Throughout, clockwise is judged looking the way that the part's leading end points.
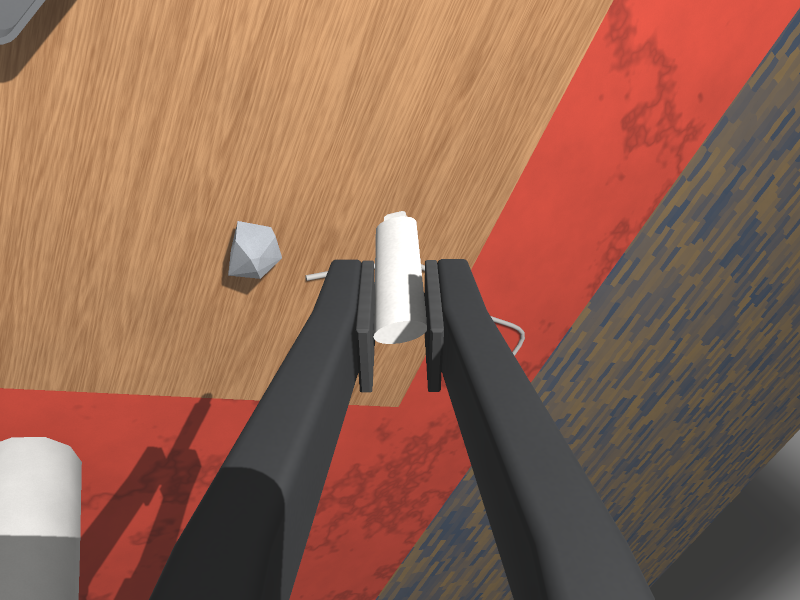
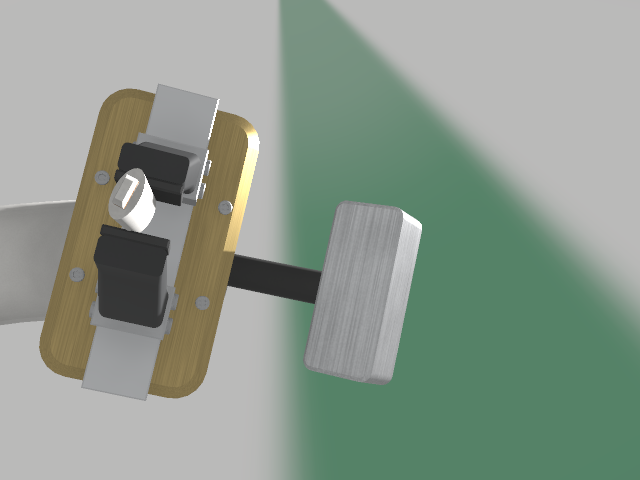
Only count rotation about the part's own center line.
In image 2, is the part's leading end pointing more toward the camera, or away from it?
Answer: toward

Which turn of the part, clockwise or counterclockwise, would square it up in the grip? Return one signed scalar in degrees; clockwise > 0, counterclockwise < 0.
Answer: 14
